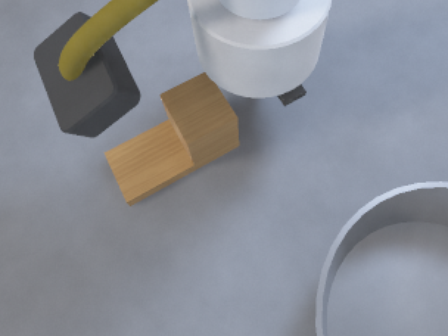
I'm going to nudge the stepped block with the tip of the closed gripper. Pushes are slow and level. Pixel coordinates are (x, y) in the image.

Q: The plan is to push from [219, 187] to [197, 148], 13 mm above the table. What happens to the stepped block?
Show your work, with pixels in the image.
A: In the image, it goes mostly up.
The center of mass is at [189, 130]. Projected to the push's height, it's at [190, 135].
The push's line passes through the center of mass.
Pushing up, through the center of mass, slides it with almost no turn.
Answer: It slides along with almost no turn.
